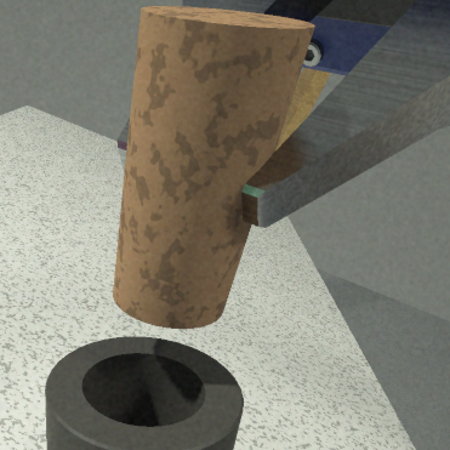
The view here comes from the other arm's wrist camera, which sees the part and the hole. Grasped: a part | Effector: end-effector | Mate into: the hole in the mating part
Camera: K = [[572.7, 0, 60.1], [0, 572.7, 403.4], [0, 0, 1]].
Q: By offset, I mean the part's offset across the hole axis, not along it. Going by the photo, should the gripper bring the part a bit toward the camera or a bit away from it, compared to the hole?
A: A bit toward the camera, 10 mm.
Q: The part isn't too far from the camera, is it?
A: Yes, it is.
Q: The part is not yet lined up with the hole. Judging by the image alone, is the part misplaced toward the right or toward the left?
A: Toward the right
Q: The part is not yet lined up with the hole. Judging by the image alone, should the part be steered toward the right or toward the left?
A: Toward the left
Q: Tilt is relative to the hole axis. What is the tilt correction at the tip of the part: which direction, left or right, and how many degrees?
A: Right, 4°
